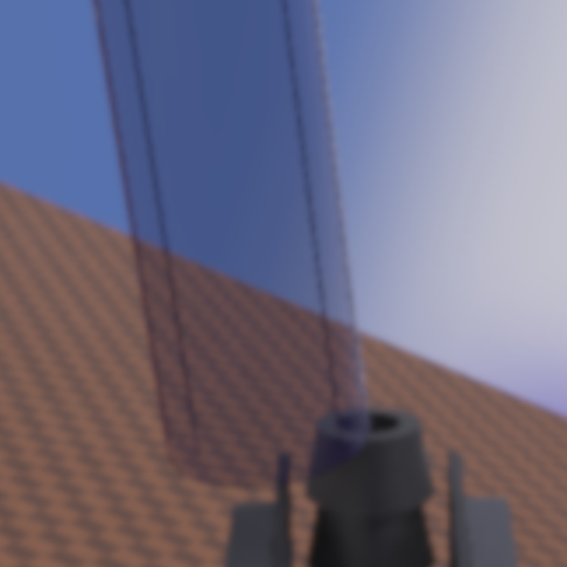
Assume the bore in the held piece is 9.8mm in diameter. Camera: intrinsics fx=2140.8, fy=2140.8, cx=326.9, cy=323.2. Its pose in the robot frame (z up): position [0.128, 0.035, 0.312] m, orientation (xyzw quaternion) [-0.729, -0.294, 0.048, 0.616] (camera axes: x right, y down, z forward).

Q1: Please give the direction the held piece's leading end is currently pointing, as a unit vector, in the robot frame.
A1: [0.26, 0.34, -0.90]

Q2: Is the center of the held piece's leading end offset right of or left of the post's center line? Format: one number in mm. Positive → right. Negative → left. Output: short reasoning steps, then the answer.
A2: Leading end at (268, 442), post at (368, 422)
Gap along the axis ≈ 1.2 mm
Pushed straight on, it lands at (269, 459)
Its miss has a component of 100.0 px left
Scale that way ≈ 14.47 px/mm
Offset = 100.0 / 14.47 = 6.9 mm
Final answer: -6.9

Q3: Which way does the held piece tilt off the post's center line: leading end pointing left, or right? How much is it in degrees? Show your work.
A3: Leading end at (268, 442)
20 mm back along its center line: (228, 162)
If it were straight, that would be at (258, 150)
The difference has a component of 29.3 px left
At about 15.58 px/mm, that's 29.3 / 15.58 = 1.9 mm
Its rear end leans asin(1.9 / 20) = 5° that way, so its leading end points right
Final answer: right, 5°

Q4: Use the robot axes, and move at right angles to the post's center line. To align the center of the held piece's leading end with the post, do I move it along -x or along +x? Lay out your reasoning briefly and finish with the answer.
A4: Move right ≈ 6.9 mm, along [0.81, 0.49, 0.31]
Move farther from the camera ≈ 7.1 mm, along [-0.53, 0.85, 0.02]
x: 6.9 × 0.81 + 7.1 × -0.53 = 1.8 mm
Final answer: +x

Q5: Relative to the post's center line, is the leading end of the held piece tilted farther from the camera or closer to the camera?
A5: farther

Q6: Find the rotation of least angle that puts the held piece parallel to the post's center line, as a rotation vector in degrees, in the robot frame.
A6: [-9, 1, -2]

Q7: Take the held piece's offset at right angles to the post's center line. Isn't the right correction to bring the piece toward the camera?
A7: No

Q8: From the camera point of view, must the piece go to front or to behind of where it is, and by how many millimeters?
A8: To behind, 7.1 mm

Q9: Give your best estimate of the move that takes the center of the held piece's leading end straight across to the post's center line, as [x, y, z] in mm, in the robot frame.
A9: [1.9, 9.4, 2.3]

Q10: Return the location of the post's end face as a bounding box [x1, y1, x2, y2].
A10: [316, 406, 419, 439]

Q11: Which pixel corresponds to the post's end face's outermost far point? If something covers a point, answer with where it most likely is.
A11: (366, 406)

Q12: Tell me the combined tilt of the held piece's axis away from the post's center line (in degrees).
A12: 9°
